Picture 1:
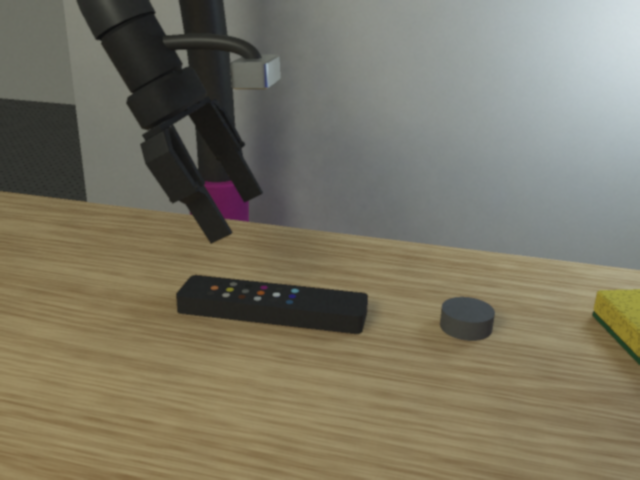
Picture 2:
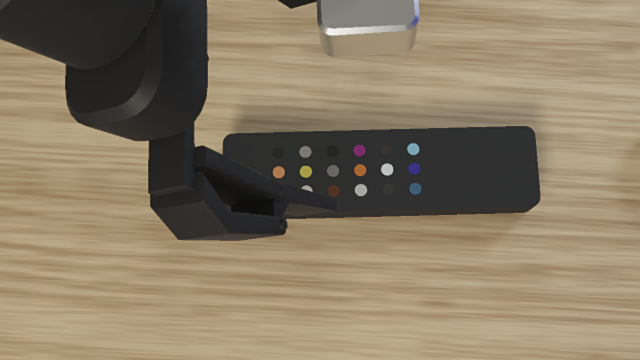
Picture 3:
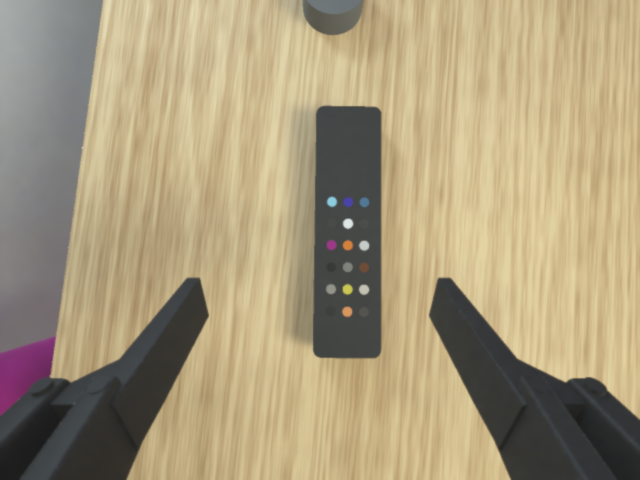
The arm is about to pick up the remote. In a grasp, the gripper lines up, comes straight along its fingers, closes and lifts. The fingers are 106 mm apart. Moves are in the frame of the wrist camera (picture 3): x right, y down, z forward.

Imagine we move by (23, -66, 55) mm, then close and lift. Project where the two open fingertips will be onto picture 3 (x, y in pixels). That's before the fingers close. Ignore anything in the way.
(273, 181) and (432, 181)

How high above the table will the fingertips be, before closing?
40 mm

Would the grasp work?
No.

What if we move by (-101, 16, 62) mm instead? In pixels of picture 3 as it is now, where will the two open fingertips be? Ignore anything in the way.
(97, 300) and (250, 301)

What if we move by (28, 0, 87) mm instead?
(288, 274) and (422, 274)

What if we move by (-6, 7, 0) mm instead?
(191, 312) and (419, 312)

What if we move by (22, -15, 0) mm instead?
(251, 264) and (479, 264)

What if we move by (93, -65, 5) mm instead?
(402, 161) and (621, 162)

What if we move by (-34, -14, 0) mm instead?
(131, 267) and (359, 267)

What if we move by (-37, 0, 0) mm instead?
(126, 297) and (354, 297)

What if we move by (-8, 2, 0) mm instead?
(188, 302) and (416, 302)
